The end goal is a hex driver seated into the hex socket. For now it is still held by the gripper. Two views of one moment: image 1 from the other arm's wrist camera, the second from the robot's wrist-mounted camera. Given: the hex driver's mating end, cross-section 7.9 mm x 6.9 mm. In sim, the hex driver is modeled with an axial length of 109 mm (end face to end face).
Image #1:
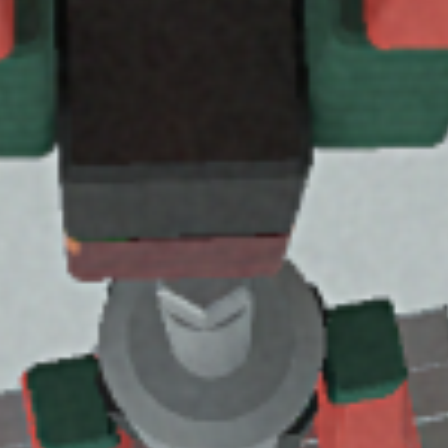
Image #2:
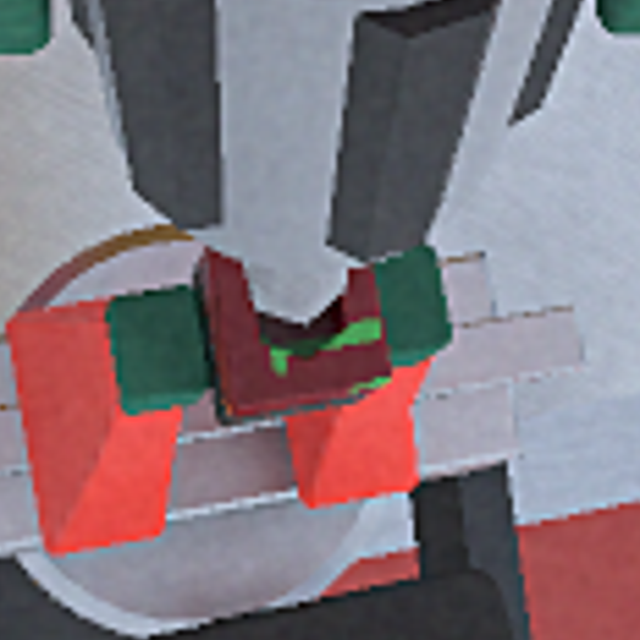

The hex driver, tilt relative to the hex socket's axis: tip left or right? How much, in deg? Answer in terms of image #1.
2° left
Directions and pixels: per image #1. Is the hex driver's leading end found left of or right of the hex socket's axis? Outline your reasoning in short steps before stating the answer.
Tip at (201, 264), hex socket at (171, 167)
Gap along the axis ≈ 28.1 mm
Pushed straight in, it lands at (217, 161)
Its miss has a component of 45.5 px right
Scale that way ≈ 15.71 px/mm
Offset = 45.5 / 15.71 = 2.9 mm
Final answer: right
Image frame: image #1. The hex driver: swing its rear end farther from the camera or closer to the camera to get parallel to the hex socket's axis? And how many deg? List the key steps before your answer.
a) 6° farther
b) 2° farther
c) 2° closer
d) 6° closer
Tip at (201, 264)
50 mm back along its center line: (210, 334)
If it were straight, that would be at (183, 385)
The difference has a component of 53.4 px farther from the camera
At about 10.18 px/mm, that's 53.4 / 10.18 = 5.2 mm
Its rear end leans asin(5.2 / 50) = 6° that way, so its tip points closer to the camera
Final answer: d
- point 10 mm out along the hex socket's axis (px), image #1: (167, 207)
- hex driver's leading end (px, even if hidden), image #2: (293, 274)
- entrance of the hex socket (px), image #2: (299, 310)
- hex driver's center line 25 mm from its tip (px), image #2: (299, 198)
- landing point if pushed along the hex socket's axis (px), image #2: (264, 313)
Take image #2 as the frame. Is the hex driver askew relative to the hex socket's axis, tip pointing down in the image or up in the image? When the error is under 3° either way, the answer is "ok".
down
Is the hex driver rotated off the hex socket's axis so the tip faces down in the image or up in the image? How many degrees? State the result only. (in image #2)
5° down
